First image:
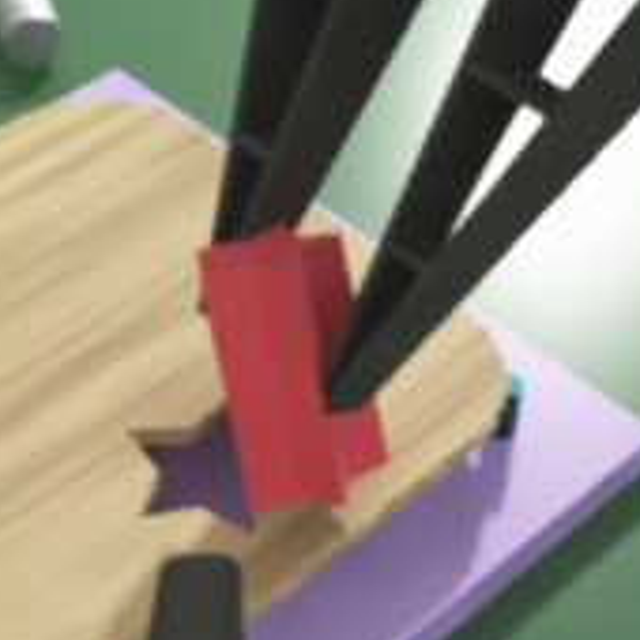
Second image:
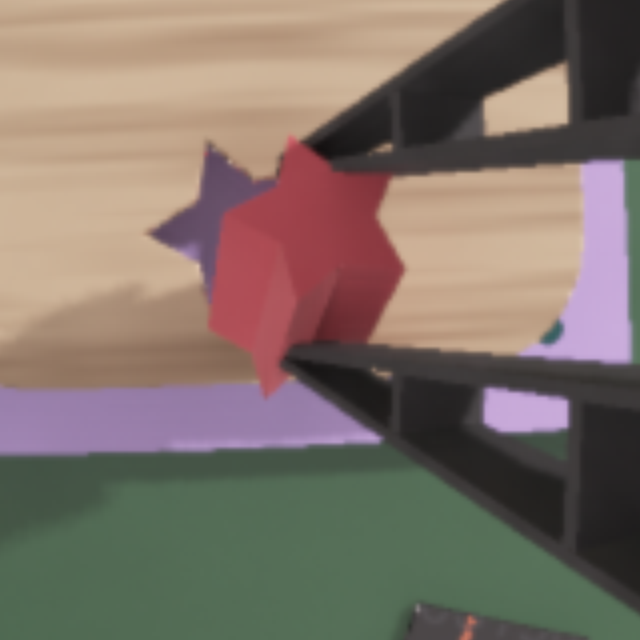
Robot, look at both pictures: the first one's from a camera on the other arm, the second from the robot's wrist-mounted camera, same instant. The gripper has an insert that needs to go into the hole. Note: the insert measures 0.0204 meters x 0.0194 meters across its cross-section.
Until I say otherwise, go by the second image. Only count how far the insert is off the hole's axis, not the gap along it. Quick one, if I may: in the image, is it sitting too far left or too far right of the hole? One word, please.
right
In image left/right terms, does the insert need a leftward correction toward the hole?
Yes
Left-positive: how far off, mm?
-6.3 mm
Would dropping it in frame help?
No
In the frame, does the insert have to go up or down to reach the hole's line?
It has to go up in the frame.
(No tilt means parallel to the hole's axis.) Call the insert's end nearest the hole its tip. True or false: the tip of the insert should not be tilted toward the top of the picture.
False
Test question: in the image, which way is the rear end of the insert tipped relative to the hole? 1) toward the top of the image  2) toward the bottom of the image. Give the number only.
1
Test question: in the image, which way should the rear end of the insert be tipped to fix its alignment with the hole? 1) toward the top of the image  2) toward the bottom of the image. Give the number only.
2
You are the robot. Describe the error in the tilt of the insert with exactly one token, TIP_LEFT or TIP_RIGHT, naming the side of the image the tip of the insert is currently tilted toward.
TIP_LEFT
